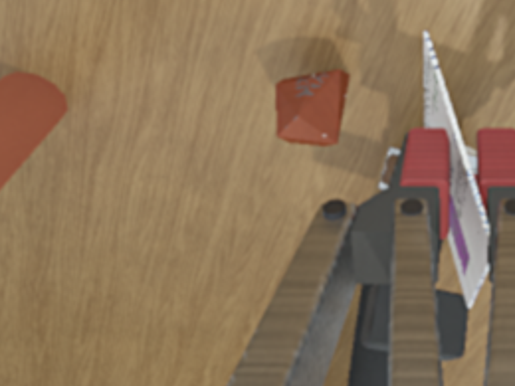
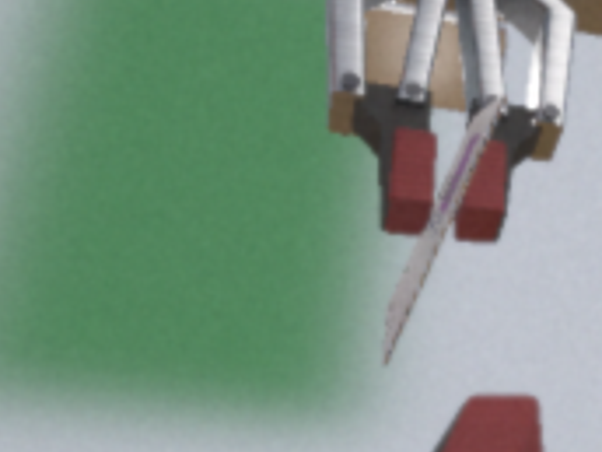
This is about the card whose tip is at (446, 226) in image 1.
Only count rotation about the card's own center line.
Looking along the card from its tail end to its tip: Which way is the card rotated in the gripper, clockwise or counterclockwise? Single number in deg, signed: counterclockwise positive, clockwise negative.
17
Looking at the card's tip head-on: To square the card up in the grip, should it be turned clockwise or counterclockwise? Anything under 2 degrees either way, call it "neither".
Counterclockwise
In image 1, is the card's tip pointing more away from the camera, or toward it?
Away
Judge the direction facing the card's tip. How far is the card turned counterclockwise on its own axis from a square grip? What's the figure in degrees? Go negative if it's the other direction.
-17
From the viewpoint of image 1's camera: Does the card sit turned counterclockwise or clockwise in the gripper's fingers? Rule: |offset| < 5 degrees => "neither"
Counterclockwise
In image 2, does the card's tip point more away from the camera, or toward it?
Toward
